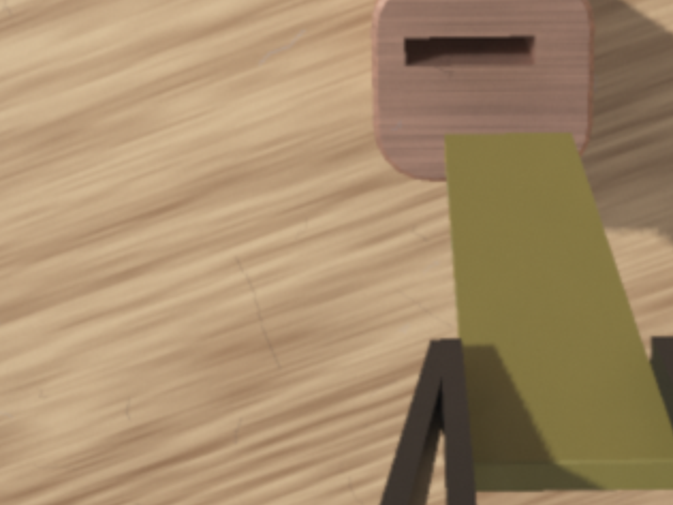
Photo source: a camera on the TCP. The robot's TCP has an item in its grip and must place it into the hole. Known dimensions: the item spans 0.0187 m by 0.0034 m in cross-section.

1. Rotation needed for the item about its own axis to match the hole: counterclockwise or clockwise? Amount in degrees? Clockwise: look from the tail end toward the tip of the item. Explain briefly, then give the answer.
Across its tip, its midline runs from (444, 143) to (570, 141)
Matched to the hole, that would run from (444, 143) to (570, 141)
So it's rolled about 0°
=> 0°

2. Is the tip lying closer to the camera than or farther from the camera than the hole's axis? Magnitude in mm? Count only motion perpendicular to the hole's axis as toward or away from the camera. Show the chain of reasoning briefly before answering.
Tip at (507, 142), hole at (469, 51)
Gap along the axis ≈ 7.0 mm
Pushed straight in, it lands at (503, 127)
Its miss has a component of 82.0 px farther from the camera
Scale that way ≈ 6.27 px/mm
Offset = 82.0 / 6.27 = 13.1 mm
=> 13.1 mm farther

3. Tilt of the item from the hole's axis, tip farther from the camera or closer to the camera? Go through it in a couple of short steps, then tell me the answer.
If it were straight, the item would be seen about 20° from end-on
It's seen about 26° from end-on
Its tail end leans 26 - 20 = 6° farther from the camera, so its tip points closer to the camera
=> closer

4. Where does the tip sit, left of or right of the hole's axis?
right
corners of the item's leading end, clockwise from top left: (444, 133), (571, 131), (570, 152), (444, 154)
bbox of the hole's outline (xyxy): [404, 35, 535, 66]
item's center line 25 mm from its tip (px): (525, 230)
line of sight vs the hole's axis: 15°
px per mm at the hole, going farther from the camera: 6.4
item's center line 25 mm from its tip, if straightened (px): (524, 211)
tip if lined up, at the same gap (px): (472, 63)
